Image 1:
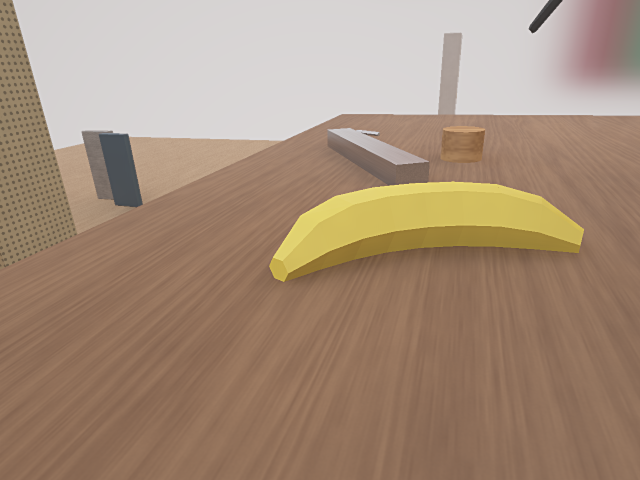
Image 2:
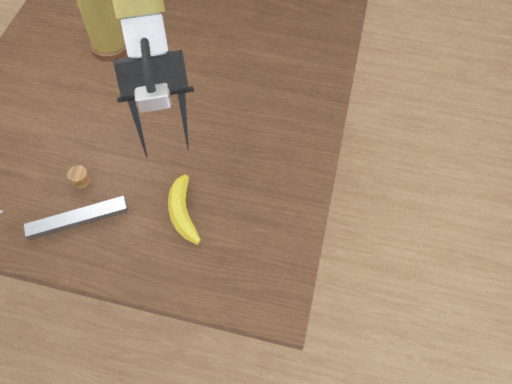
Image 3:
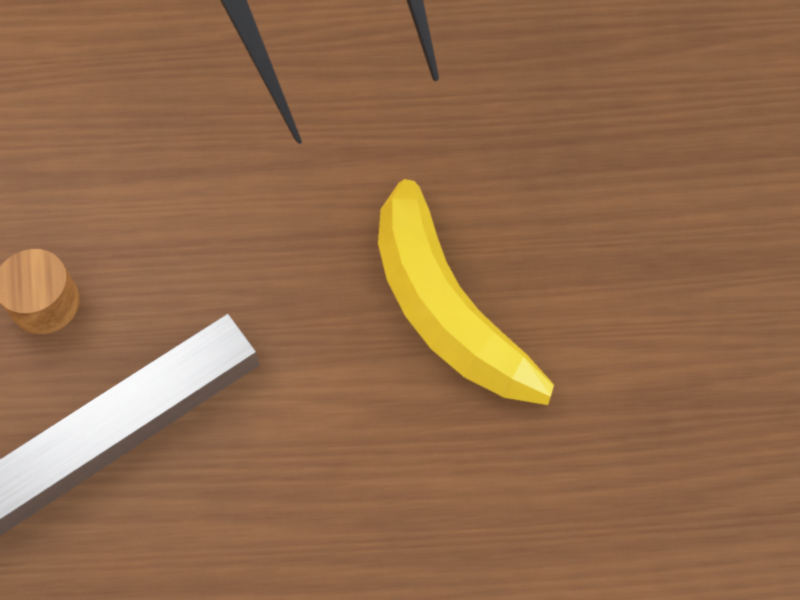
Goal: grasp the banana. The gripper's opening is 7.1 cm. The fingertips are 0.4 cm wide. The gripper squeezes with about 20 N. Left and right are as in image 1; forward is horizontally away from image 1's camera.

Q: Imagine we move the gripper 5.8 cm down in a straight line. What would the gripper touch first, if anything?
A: Nothing
